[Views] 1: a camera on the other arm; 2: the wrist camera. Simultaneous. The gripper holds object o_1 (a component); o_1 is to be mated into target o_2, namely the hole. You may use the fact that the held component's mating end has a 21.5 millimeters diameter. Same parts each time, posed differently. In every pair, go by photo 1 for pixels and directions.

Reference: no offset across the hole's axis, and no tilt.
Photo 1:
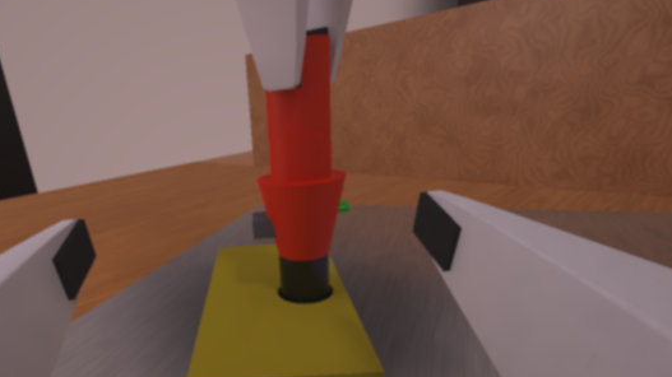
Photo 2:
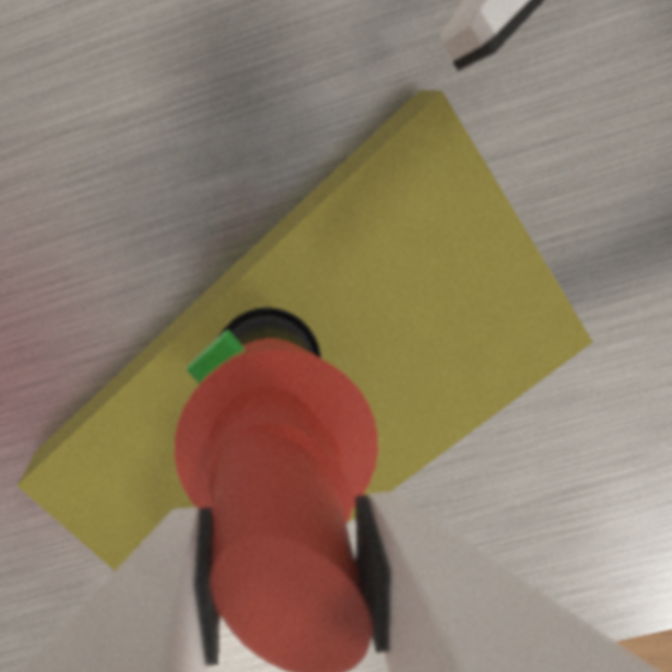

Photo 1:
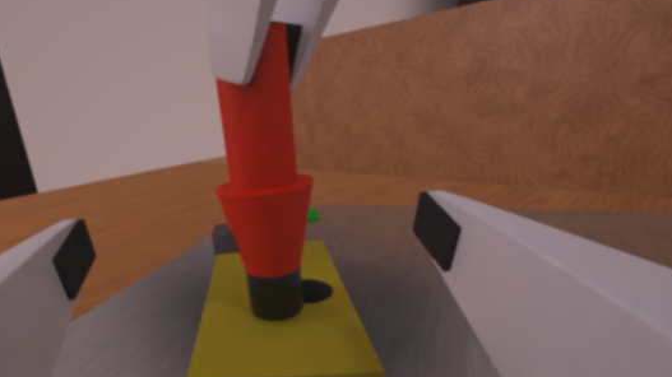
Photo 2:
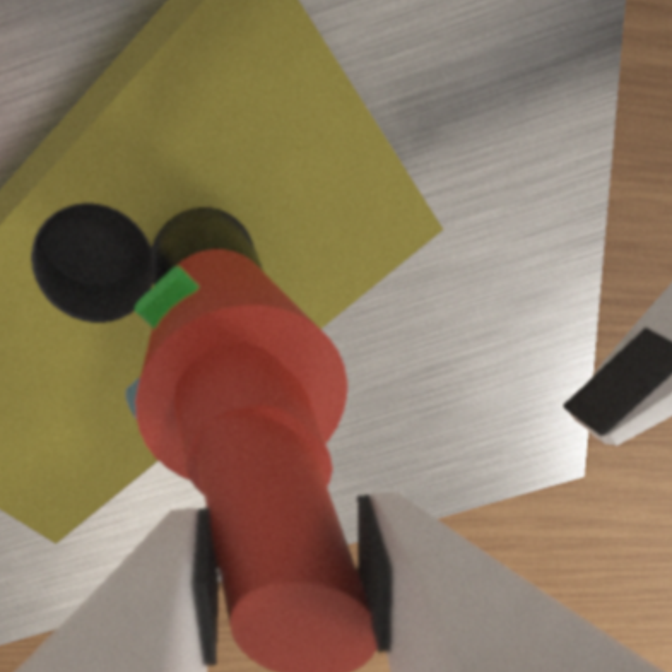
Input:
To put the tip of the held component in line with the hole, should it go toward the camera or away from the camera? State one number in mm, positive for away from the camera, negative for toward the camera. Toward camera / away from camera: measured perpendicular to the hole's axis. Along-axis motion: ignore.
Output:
18.3
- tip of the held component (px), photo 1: (277, 307)
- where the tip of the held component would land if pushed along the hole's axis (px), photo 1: (277, 312)

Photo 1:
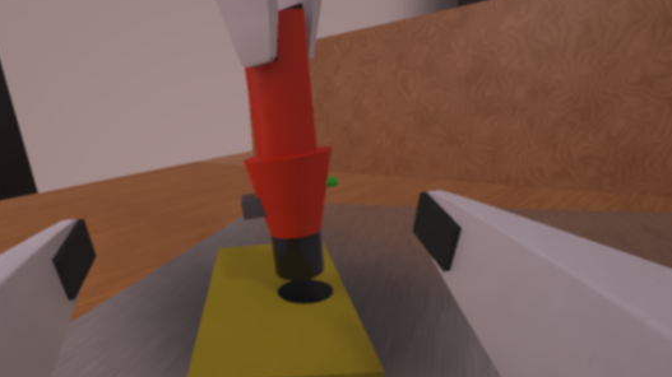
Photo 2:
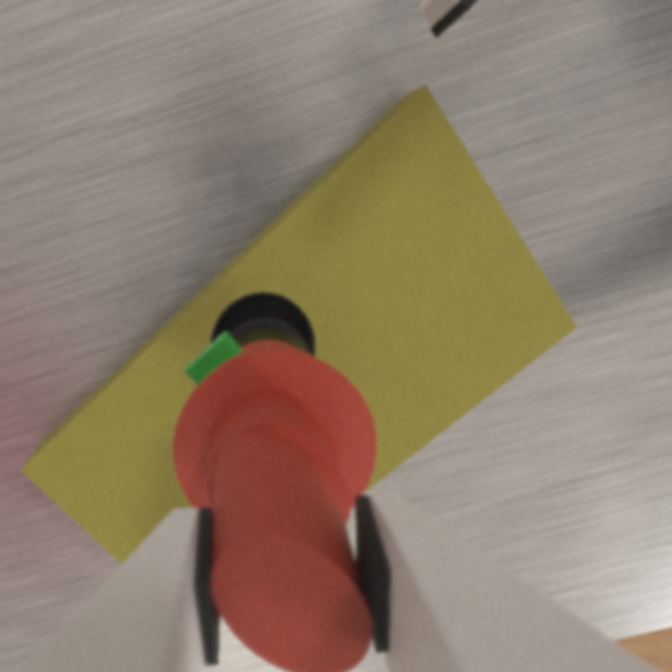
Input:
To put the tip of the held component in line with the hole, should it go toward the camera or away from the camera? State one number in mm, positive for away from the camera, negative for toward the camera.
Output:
-1.1
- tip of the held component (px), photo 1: (300, 271)
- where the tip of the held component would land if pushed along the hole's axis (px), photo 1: (300, 289)

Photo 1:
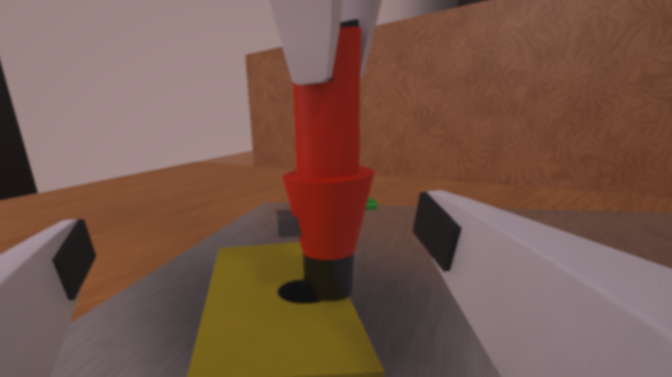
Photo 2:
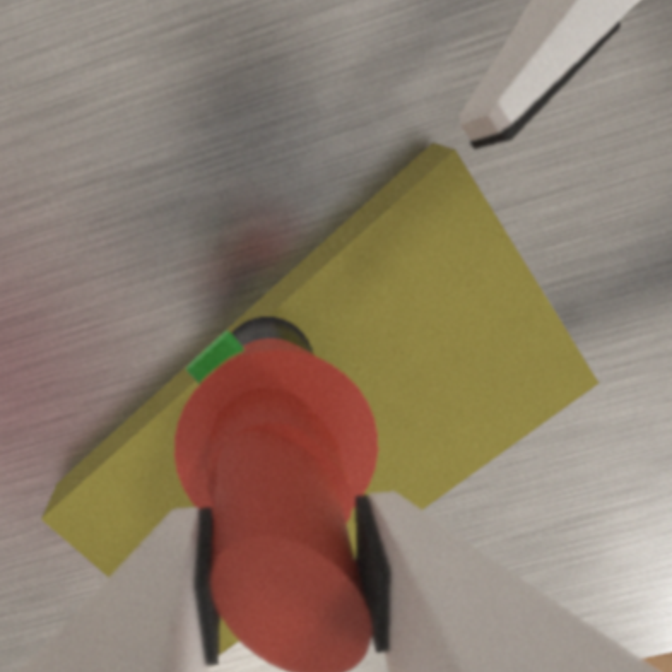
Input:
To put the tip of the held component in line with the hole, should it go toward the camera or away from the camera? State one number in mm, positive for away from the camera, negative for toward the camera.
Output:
1.9
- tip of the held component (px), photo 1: (328, 290)
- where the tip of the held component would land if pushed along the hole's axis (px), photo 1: (328, 292)
